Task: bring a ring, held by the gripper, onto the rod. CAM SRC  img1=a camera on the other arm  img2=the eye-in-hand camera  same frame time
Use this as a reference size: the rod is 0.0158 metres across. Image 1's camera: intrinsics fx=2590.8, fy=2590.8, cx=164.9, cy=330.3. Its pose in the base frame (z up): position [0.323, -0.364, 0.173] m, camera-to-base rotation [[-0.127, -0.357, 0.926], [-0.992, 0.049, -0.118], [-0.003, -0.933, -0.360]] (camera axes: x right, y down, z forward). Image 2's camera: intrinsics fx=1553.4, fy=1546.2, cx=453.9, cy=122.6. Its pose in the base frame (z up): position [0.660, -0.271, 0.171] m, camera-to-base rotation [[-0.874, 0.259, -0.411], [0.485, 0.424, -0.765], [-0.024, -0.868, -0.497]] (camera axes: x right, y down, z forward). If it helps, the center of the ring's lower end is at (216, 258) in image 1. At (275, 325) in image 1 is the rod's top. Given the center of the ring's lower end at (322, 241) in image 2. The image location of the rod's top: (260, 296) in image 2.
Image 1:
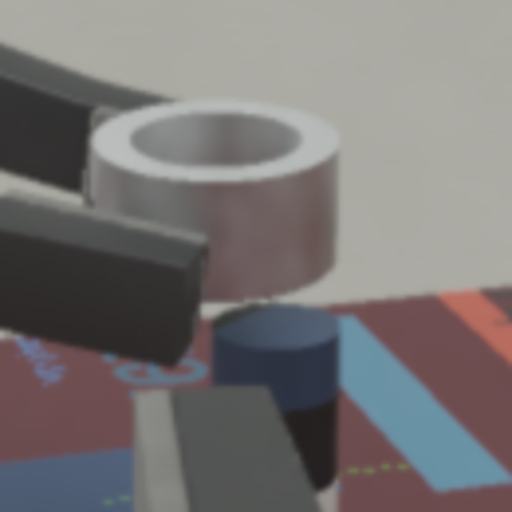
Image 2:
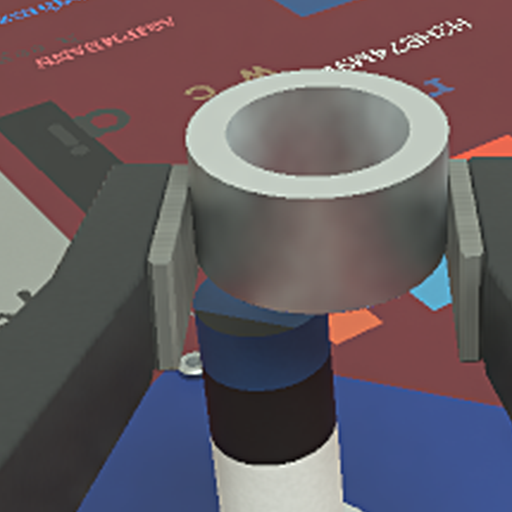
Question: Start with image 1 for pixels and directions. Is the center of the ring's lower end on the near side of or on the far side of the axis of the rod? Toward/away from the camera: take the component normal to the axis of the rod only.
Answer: near side
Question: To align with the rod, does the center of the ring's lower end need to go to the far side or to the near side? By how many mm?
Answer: far side, 6.4 mm
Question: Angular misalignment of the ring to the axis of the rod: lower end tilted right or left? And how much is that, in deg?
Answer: 0°
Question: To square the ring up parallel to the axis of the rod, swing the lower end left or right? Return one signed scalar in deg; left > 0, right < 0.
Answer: 0
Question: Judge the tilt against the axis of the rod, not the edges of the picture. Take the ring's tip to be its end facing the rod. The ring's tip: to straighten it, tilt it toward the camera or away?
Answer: Toward, by 2°.
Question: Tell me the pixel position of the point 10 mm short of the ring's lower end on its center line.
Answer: (215, 177)
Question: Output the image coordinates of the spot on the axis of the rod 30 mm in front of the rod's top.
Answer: (278, 83)
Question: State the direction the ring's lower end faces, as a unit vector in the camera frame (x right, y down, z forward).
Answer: [0.01, 0.92, 0.39]
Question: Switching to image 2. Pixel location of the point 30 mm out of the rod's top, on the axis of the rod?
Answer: (236, 73)
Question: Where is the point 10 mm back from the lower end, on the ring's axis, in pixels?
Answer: (319, 165)
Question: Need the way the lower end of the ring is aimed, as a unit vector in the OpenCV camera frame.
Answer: [-0.01, 0.87, 0.49]
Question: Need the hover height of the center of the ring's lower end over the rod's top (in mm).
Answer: 10.7 mm
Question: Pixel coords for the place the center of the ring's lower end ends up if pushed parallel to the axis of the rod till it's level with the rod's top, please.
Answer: (328, 317)
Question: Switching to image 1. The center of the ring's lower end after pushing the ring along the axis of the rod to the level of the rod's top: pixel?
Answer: (215, 343)
